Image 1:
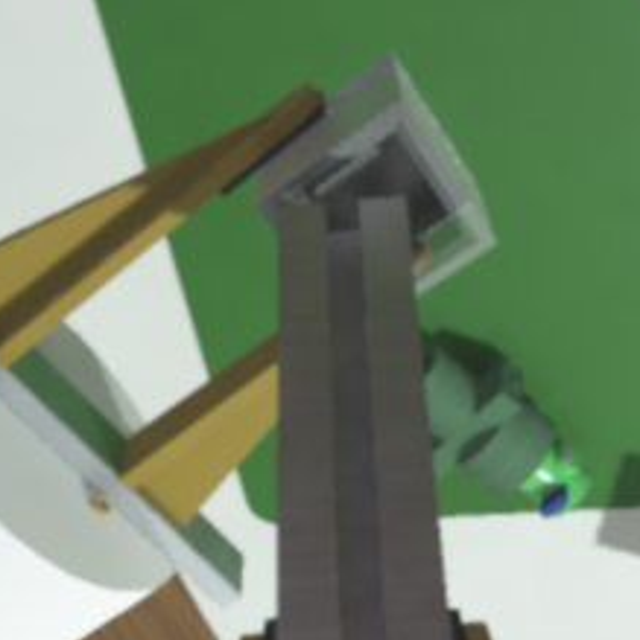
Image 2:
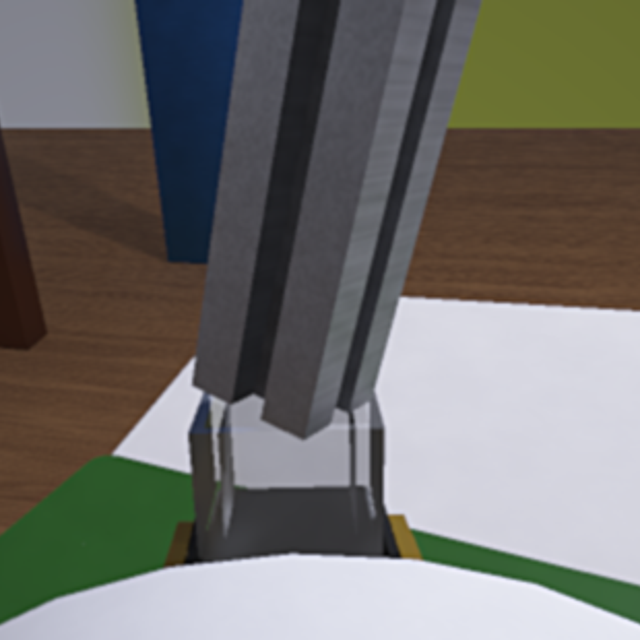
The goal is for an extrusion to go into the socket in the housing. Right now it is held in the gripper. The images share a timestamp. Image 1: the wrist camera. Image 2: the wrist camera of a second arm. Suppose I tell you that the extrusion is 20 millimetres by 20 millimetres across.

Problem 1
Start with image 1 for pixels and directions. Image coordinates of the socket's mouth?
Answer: [377, 225]
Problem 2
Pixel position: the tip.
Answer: [344, 253]
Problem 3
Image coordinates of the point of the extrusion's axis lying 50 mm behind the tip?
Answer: [355, 480]
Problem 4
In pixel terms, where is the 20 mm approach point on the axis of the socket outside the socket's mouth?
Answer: [383, 273]
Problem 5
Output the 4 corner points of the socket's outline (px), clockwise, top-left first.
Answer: [288, 212], [395, 133], [464, 238], [360, 308]
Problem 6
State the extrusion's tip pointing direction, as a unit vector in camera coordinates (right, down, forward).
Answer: [0.00, -0.81, 0.59]
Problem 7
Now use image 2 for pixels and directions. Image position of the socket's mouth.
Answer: [287, 400]
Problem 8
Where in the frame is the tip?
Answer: [283, 393]
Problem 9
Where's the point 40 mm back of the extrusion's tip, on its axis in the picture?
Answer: [343, 105]
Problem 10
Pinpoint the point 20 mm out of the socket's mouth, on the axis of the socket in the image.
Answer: [282, 272]
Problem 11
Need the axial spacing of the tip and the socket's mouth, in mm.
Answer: 3.2 mm
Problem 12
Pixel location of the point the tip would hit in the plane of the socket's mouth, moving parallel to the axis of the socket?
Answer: [284, 413]
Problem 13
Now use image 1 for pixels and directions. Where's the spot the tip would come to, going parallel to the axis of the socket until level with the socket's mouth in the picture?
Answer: [344, 246]
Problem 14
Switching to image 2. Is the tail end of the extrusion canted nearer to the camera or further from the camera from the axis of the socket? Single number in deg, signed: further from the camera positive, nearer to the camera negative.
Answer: -9
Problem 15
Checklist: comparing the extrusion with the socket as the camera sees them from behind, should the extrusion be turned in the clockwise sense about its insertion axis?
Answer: No
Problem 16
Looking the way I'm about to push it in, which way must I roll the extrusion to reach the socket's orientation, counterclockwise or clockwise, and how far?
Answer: Counterclockwise, 32°.
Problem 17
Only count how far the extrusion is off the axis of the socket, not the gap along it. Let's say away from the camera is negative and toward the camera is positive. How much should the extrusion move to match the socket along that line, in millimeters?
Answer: -6.3 mm
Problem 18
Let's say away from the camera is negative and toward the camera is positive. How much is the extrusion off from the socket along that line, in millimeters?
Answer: +6.3 mm
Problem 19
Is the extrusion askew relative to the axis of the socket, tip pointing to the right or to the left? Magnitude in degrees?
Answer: left, 13°
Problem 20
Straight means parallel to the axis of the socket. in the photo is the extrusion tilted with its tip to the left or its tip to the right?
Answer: left
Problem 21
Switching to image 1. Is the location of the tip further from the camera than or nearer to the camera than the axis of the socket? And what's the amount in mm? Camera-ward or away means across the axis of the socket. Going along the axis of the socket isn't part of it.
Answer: further, 2.8 mm
